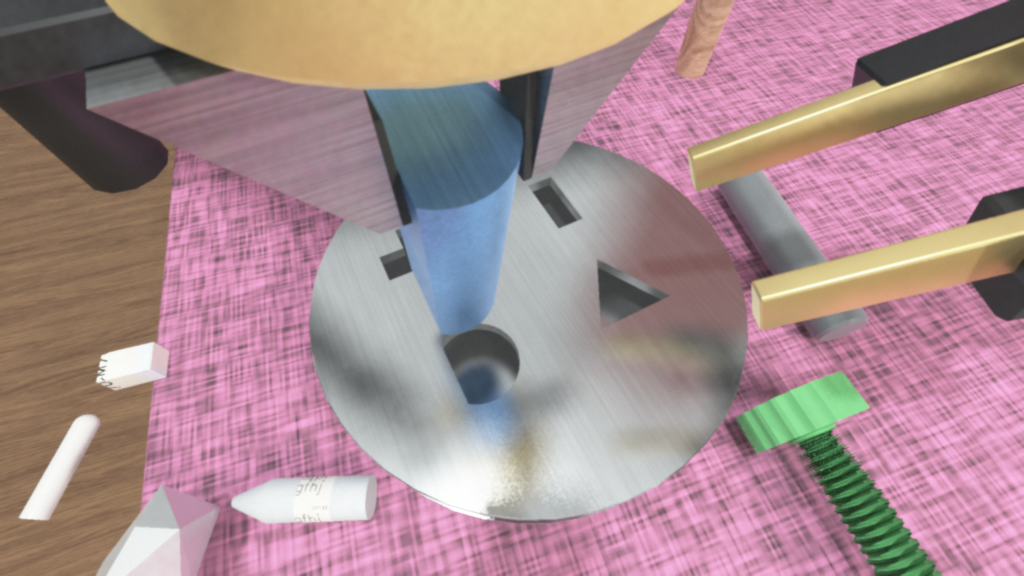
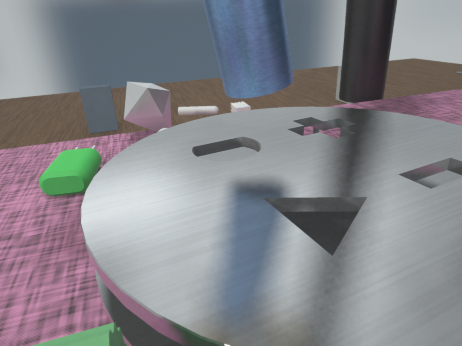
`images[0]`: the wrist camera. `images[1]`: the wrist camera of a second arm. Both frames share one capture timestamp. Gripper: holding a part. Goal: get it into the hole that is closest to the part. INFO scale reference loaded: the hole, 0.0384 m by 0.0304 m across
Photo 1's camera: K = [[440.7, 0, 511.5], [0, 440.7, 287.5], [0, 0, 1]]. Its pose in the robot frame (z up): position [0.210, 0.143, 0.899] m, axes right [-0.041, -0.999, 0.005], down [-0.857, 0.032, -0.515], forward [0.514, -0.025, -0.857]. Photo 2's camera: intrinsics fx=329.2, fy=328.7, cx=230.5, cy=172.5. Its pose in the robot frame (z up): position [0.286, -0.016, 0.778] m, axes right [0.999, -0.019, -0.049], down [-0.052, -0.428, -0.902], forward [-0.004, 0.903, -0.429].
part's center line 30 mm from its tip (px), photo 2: (248, 26)
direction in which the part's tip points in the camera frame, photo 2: [0.22, 0.84, 0.50]
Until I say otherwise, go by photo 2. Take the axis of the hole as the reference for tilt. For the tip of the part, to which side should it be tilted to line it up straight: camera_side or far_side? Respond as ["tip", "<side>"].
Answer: ["tip", "camera_side"]
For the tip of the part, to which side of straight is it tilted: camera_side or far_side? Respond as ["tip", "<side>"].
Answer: ["tip", "far_side"]
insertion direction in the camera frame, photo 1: [-0.01, 0.51, 0.86]
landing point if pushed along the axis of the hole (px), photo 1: (457, 324)
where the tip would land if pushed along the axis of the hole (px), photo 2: (259, 140)
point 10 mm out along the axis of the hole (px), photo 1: (475, 353)
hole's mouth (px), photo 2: (226, 147)
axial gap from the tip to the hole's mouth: 31.3 mm
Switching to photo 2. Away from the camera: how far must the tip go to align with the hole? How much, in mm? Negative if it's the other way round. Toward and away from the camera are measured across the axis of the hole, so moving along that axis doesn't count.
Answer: -9.8
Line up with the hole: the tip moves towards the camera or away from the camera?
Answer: towards
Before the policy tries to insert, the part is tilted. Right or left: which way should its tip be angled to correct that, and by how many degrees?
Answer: Left, 10 degrees
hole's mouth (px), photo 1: (477, 362)
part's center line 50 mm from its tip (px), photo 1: (444, 231)
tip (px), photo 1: (450, 290)
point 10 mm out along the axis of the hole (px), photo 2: (225, 130)
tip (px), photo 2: (258, 85)
